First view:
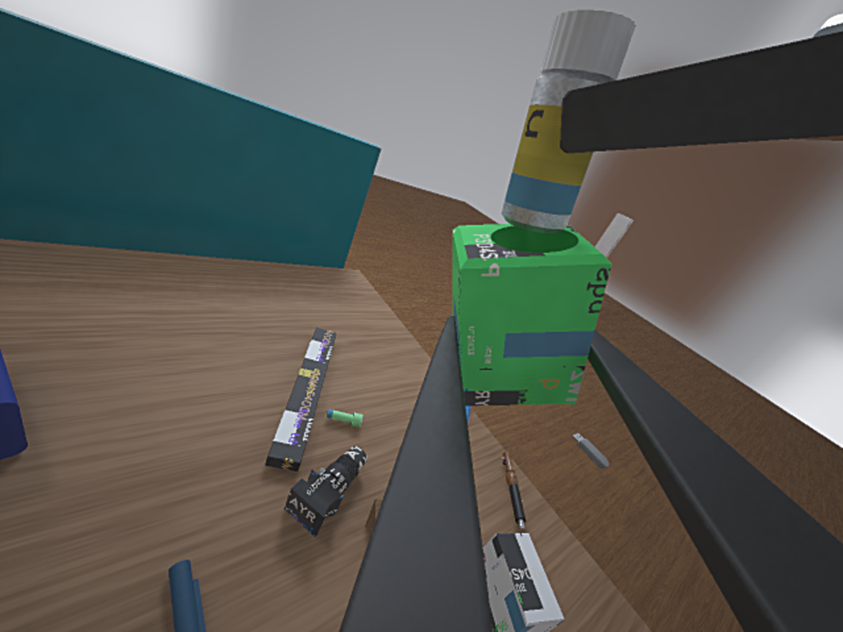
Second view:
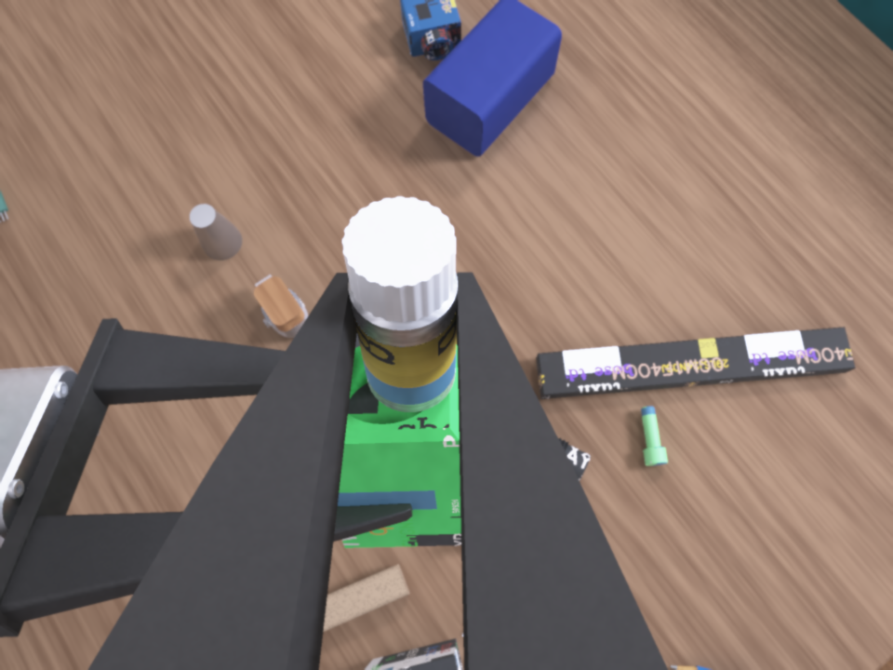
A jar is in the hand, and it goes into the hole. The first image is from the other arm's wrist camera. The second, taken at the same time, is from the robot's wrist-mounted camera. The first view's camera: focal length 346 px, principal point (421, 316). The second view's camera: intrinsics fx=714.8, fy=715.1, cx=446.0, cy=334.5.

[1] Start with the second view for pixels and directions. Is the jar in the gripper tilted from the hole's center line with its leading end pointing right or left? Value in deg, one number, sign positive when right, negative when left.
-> -1
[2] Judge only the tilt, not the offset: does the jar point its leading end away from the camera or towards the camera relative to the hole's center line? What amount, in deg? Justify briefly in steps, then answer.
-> If it were straight, the jar would be seen about 39° from end-on
It's seen about 27° from end-on
Its rear end leans 39 - 27 = 12° towards the camera, so its leading end points away from the camera
Answer: 12 degrees away
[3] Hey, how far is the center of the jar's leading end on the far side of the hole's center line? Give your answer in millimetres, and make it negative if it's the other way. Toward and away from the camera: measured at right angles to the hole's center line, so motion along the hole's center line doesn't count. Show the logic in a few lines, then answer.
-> The second view: leading end at (411, 375), hole at (387, 378)
The first view: leading end at (531, 225), hole at (533, 237)
Let g be the gap along the axis, d the offset away from the second view's camera, and s the offset to the right in the second view
s ≈ 6.1 mm
In the second view it looks -0.3 mm out along the axis: 0.63 g + 0.78 d - 0.02 s = -0.3
In the first view it looks 3.9 mm out along the axis: 0.95 g - 0.14 d + 0.28 s = 3.9
Solving: g = 2.0 mm, d = -1.9 mm
Answer: -1.9
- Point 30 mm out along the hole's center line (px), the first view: (546, 134)
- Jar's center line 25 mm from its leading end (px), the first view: (556, 144)
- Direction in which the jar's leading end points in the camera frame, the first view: [-0.16, 0.87, 0.47]
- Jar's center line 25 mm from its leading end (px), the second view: (406, 323)
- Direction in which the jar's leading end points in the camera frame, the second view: [0.00, 0.50, 0.86]
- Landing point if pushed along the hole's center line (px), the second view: (412, 380)
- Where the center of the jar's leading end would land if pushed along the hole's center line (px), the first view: (530, 231)
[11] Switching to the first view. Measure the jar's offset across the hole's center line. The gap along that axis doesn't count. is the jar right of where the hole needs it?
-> no
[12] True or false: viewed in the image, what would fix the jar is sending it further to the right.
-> True
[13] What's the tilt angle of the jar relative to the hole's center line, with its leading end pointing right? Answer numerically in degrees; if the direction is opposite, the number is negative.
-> -10
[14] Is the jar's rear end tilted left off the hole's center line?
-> No
